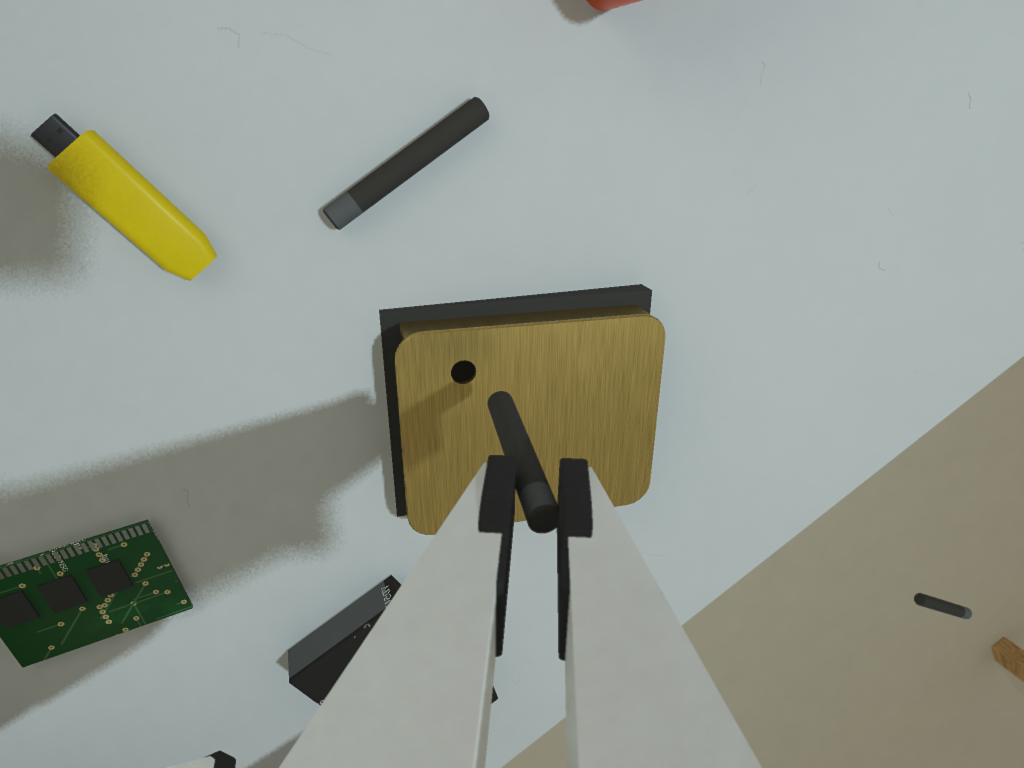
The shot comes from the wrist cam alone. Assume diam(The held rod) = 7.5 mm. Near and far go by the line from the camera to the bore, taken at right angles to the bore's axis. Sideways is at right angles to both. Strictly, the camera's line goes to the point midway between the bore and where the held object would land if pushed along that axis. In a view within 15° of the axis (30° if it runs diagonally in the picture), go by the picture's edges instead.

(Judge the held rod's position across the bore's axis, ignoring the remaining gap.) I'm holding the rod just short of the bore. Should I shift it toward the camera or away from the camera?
I should shift it toward the camera.

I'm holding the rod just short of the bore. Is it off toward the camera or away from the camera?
It's off away from the camera.

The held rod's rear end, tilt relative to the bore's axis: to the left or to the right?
Left

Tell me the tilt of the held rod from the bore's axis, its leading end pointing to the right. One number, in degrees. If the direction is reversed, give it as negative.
4

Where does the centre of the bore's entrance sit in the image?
(463, 372)

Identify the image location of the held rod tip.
(499, 401)

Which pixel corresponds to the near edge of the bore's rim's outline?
(458, 361)

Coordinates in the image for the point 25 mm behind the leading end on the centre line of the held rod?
(516, 445)

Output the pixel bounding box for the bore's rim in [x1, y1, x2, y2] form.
[450, 360, 476, 384]

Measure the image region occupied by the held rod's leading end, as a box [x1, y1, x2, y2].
[489, 392, 510, 411]

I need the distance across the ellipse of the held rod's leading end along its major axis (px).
21 px

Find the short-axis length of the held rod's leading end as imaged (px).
19 px

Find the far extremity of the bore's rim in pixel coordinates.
(469, 382)

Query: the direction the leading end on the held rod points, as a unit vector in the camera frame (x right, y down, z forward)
[-0.19, -0.42, 0.89]

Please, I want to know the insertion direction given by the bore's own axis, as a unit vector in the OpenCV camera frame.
[-0.25, -0.39, 0.89]

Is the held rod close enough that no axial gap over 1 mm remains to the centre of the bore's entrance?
No

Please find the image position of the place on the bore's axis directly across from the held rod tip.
(477, 400)

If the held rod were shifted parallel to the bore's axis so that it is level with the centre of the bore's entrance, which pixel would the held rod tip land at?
(484, 373)
